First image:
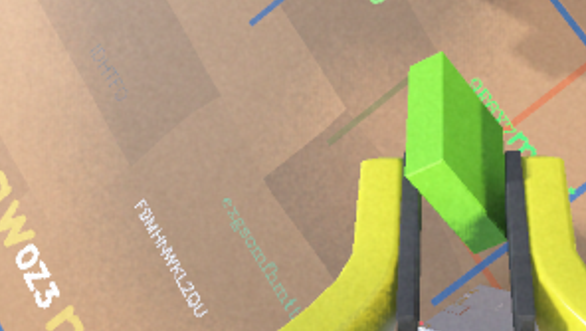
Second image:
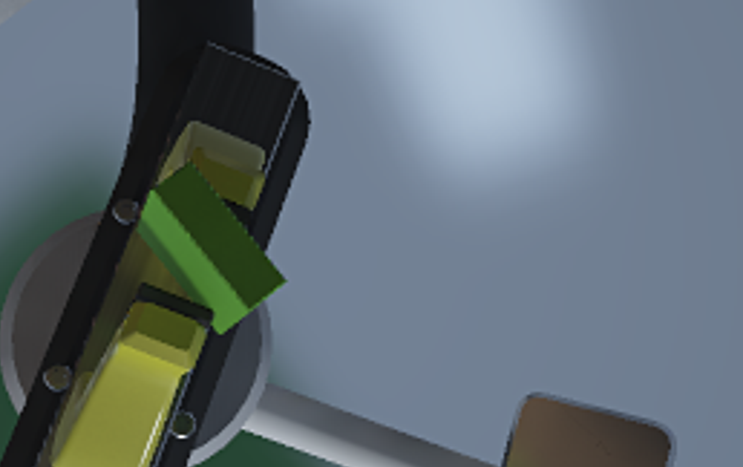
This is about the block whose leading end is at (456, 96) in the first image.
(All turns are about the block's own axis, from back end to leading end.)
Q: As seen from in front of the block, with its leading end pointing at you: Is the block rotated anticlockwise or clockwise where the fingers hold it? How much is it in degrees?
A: Clockwise, 30 deg
